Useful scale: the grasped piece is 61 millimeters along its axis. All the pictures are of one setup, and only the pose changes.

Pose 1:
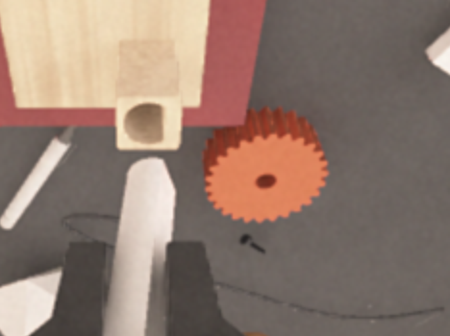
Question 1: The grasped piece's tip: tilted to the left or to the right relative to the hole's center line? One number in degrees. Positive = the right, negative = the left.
6

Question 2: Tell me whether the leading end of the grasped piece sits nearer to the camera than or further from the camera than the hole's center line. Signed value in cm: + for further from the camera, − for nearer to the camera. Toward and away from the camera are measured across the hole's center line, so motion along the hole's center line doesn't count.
-0.12

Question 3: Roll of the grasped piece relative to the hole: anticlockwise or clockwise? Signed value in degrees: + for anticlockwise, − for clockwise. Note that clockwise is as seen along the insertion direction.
19

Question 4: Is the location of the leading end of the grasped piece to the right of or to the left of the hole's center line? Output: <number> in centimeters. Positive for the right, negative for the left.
0.12
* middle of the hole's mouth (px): (148, 124)
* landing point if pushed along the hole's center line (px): (152, 121)
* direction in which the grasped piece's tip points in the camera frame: [0.11, -0.74, 0.67]

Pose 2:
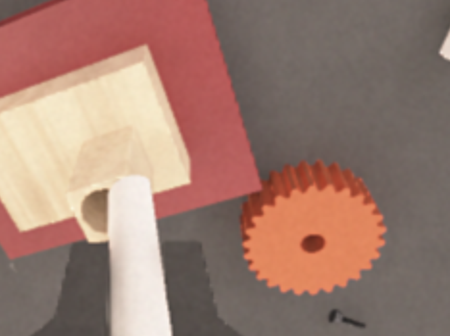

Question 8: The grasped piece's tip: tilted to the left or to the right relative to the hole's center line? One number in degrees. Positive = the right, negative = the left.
-7

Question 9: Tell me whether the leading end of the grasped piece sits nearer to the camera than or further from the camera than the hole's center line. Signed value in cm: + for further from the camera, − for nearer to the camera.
-0.81

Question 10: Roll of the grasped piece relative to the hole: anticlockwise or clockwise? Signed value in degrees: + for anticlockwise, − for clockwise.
-22

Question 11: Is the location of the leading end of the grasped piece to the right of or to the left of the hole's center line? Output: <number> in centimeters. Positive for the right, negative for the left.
0.68
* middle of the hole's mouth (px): (107, 212)
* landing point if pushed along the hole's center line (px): (134, 193)
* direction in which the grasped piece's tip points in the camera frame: [-0.05, -0.57, 0.82]

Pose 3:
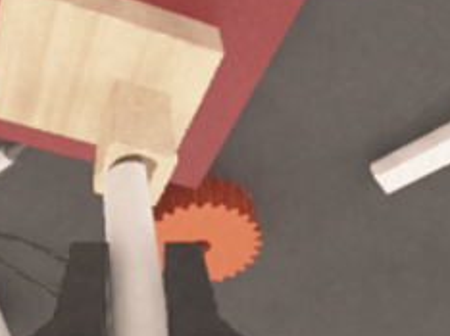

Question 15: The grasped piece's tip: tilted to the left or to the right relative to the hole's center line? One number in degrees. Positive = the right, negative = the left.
-5

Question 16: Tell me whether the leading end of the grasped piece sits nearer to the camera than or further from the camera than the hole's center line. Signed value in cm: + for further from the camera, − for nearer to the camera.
-0.39

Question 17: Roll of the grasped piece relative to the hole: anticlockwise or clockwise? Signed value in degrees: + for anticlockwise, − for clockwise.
19

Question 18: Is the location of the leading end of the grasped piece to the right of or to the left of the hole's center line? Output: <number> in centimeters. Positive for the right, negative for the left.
-0.14
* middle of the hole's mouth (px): (134, 176)
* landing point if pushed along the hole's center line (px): (129, 166)
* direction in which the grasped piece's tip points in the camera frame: [-0.08, -0.70, 0.71]

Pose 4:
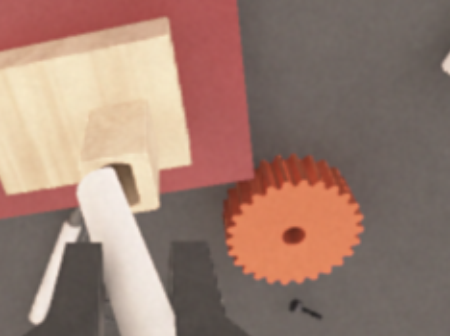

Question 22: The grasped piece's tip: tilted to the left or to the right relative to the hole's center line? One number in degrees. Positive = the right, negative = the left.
-17

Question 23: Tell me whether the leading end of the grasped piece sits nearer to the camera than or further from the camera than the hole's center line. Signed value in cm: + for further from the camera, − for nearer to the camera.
-0.14

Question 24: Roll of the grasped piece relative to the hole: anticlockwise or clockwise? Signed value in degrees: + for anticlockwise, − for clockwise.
-1

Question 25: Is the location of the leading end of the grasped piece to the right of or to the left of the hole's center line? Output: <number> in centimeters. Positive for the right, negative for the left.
-0.46
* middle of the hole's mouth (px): (119, 187)
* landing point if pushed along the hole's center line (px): (103, 181)
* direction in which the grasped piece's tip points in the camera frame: [-0.26, -0.64, 0.72]

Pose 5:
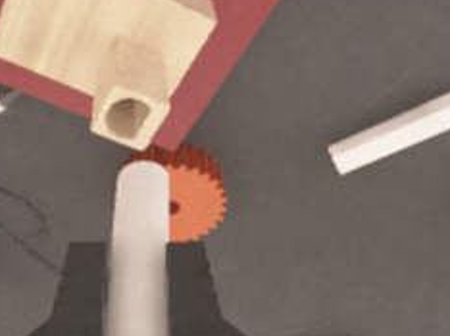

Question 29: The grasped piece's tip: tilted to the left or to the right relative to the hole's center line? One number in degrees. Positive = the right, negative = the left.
2

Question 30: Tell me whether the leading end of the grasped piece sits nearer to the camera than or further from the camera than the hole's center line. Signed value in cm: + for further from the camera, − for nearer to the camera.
-0.33

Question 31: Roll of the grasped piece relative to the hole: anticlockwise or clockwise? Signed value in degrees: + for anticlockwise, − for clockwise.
-1

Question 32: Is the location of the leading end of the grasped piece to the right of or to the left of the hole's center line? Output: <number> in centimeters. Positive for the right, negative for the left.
0.43
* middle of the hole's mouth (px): (129, 119)
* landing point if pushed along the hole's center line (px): (142, 111)
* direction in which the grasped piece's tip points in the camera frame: [0.05, -0.71, 0.71]

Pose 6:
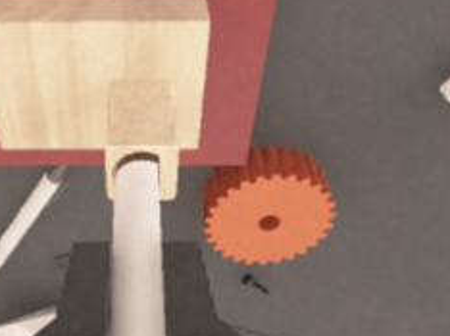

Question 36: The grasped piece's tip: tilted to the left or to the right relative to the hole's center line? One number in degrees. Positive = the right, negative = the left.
0

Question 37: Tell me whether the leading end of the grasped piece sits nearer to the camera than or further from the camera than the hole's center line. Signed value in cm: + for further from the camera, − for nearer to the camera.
0.00

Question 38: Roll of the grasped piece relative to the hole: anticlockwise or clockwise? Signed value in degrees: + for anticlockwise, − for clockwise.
0

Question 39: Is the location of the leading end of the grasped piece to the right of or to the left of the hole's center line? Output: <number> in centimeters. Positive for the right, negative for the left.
0.00
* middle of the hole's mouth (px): (141, 174)
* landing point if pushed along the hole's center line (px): (141, 174)
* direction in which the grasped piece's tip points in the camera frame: [0.01, -0.71, 0.70]

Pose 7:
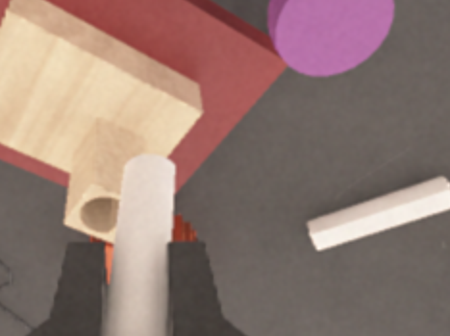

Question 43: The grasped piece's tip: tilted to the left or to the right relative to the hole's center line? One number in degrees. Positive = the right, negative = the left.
5

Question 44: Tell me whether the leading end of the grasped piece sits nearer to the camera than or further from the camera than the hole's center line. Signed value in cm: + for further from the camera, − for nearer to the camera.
-2.19

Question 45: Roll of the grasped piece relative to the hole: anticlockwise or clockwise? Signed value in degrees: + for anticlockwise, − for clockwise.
3

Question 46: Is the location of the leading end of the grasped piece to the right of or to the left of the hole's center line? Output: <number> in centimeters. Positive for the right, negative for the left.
1.28
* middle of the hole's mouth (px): (105, 216)
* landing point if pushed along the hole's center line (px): (150, 162)
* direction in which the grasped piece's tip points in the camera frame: [0.09, -0.78, 0.62]

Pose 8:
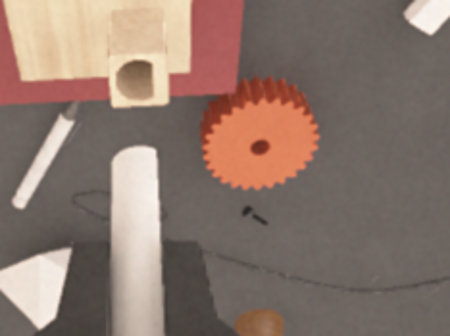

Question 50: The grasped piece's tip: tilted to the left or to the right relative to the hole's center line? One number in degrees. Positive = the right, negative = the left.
-1

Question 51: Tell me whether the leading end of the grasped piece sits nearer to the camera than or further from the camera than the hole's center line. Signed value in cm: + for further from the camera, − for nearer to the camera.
-0.52

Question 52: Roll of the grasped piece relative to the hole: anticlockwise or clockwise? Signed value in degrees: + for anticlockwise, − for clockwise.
-3
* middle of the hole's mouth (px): (138, 81)
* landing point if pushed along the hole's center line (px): (138, 67)
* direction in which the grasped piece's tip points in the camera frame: [-0.01, -0.84, 0.54]
